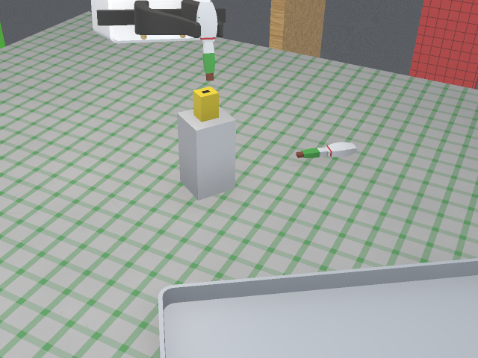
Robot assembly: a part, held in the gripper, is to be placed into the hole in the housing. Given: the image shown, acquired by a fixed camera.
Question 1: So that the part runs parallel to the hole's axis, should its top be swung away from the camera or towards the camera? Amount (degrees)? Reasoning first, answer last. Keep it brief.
If it were straight, the part would be seen about 66° from end-on
It's seen about 86° from end-on
Its top leans 86 - 66 = 20° away from the camera, so its leading end points towards the camera
=> 20° towards
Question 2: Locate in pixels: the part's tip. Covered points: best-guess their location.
(210, 80)
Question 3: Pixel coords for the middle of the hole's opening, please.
(205, 91)
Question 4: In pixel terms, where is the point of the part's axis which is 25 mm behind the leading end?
(208, 44)
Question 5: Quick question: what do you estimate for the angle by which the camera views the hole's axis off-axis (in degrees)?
65
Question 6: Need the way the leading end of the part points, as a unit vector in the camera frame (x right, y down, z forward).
[0.04, 0.97, 0.24]
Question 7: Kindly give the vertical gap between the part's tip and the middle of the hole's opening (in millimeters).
7.7
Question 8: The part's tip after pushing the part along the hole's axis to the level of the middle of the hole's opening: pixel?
(210, 90)
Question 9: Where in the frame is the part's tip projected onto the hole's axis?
(205, 81)
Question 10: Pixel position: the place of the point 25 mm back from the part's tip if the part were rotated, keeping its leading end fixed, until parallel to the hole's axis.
(209, 46)
